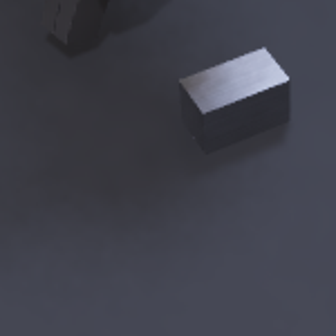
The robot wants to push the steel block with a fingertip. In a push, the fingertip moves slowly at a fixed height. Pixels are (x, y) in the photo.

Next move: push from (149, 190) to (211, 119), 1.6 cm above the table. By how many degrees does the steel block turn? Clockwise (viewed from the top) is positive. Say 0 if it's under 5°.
0
